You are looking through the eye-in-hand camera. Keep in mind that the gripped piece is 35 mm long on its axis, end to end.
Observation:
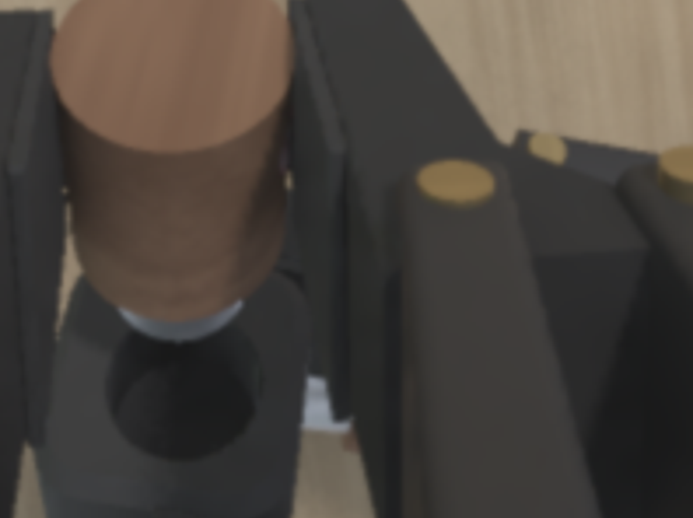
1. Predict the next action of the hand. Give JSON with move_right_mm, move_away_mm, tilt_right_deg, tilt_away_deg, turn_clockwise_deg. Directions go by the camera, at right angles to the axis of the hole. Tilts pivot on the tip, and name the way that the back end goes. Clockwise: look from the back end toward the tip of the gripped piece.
{"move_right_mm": -0.1, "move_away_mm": -5.6, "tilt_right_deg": -1, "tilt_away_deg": 0, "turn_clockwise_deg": 0}
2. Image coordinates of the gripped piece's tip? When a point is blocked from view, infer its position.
(180, 278)
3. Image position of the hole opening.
(184, 381)
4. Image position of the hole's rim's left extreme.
(108, 387)
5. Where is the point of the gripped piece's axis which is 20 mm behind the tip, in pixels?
(176, 159)
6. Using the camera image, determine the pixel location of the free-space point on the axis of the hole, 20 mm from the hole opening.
(179, 272)
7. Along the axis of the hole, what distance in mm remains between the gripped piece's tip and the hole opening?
10 mm
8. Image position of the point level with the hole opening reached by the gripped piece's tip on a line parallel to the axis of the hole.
(182, 329)
